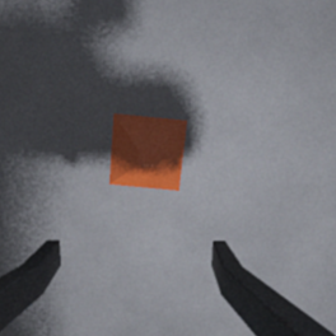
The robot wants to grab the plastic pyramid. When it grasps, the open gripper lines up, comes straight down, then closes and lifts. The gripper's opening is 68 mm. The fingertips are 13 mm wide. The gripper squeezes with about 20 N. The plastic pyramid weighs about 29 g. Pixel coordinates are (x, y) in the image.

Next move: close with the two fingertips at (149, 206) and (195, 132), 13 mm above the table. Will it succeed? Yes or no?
No
